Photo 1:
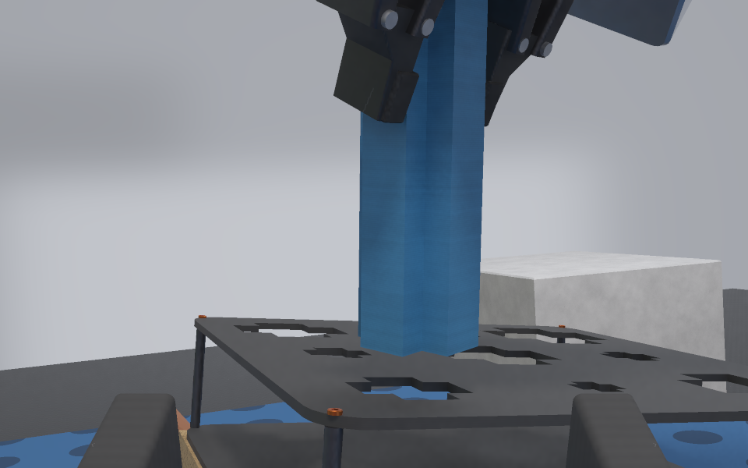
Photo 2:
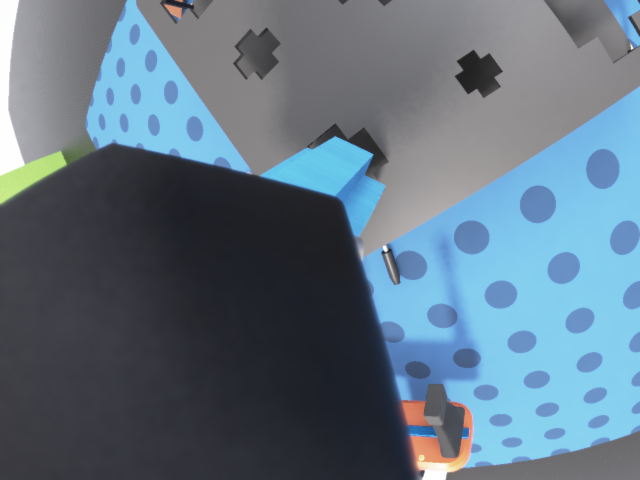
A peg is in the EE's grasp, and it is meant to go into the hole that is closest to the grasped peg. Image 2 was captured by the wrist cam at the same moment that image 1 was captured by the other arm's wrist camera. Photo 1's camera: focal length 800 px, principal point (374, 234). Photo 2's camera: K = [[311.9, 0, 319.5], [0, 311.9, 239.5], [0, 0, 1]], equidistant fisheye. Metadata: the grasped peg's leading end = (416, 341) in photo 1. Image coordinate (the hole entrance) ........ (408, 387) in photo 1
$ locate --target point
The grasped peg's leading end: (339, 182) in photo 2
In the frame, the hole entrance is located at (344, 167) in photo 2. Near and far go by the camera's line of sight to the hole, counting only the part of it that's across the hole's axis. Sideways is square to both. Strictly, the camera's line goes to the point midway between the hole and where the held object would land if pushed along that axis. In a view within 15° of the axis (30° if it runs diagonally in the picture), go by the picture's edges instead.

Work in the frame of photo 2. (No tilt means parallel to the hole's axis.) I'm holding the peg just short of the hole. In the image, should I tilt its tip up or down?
Down
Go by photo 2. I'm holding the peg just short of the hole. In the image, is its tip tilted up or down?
Up
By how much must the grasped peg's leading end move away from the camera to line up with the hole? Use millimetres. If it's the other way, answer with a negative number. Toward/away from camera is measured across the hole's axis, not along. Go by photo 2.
0.3
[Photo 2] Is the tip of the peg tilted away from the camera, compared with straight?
No
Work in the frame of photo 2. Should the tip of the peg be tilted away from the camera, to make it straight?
Yes
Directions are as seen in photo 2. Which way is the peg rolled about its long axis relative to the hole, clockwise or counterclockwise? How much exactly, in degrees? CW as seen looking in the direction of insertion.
Counterclockwise, 29°
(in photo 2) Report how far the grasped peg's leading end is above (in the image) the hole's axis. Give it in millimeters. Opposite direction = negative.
-4.4
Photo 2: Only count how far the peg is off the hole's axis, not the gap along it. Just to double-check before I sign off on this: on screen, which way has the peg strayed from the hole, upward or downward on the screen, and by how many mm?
Downward, 4.4 mm
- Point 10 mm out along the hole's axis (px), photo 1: (410, 356)
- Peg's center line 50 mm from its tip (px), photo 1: (419, 181)
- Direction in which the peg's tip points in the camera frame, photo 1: [-0.01, 0.99, 0.12]
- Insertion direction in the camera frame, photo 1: [-0.07, 1.00, -0.01]
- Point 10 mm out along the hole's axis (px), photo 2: (337, 171)
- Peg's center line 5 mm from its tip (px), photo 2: (334, 187)
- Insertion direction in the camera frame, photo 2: [0.37, -0.37, 0.85]
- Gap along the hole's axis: 15.5 mm
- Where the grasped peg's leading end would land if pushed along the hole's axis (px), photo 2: (349, 176)
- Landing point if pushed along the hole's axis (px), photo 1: (413, 390)
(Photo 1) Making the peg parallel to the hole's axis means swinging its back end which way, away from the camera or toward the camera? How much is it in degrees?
Away, 7°
